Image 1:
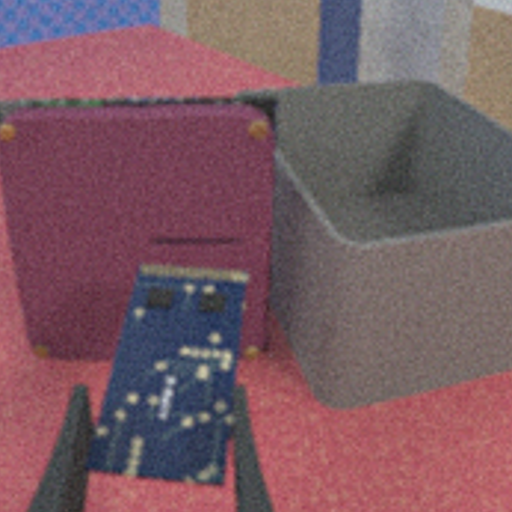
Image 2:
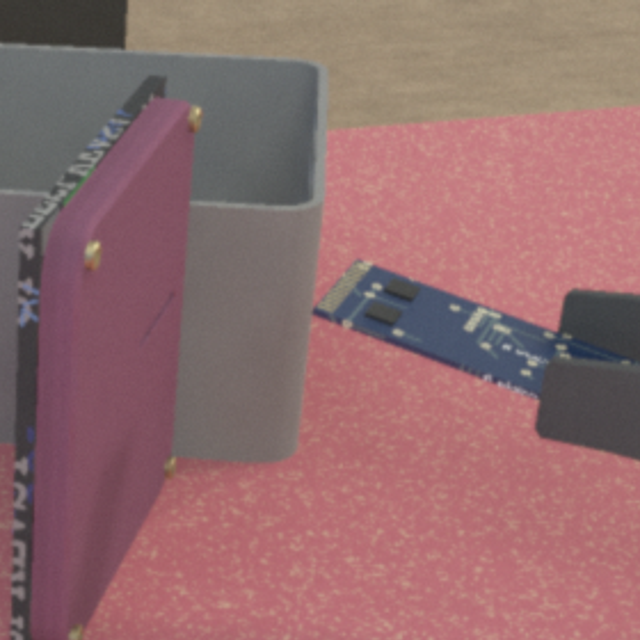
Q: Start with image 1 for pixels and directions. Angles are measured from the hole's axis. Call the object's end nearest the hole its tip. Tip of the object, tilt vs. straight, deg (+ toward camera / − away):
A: 10.3°
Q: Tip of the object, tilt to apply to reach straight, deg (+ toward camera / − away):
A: -10.3°
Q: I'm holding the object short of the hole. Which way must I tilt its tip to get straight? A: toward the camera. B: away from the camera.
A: B
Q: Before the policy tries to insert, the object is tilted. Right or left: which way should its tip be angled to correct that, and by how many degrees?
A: Left, 6.8 degrees
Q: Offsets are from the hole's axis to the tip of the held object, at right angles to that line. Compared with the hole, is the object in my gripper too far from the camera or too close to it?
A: It's too close to the camera.
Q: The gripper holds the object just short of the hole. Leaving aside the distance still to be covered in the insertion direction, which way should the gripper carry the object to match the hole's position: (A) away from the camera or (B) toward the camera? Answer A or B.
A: A
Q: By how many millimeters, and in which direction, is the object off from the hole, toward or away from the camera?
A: 14.5 mm toward the camera
